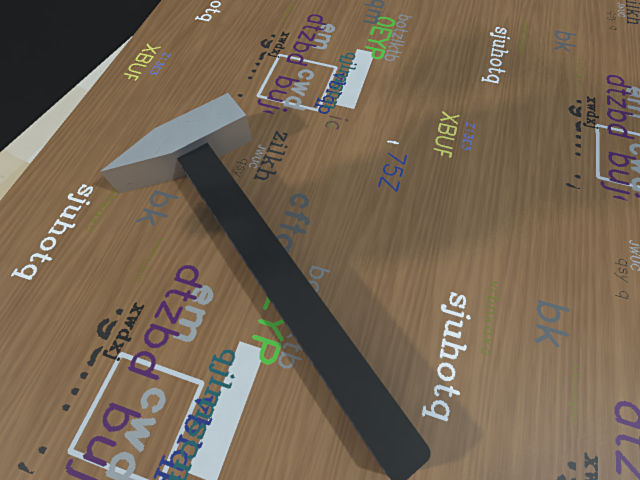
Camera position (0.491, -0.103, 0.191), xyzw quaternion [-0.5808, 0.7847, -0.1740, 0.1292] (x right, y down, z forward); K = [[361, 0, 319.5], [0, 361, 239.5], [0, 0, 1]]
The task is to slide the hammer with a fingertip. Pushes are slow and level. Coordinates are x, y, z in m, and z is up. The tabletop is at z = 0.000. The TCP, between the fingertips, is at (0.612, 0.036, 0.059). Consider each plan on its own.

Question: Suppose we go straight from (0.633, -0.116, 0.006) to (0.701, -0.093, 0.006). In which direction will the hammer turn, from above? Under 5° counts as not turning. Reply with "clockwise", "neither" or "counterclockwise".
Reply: counterclockwise

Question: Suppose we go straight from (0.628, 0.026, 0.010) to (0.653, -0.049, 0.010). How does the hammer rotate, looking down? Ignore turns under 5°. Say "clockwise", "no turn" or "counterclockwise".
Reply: clockwise

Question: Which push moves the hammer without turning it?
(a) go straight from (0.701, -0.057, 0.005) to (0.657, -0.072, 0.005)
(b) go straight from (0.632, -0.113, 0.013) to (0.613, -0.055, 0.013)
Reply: (a)
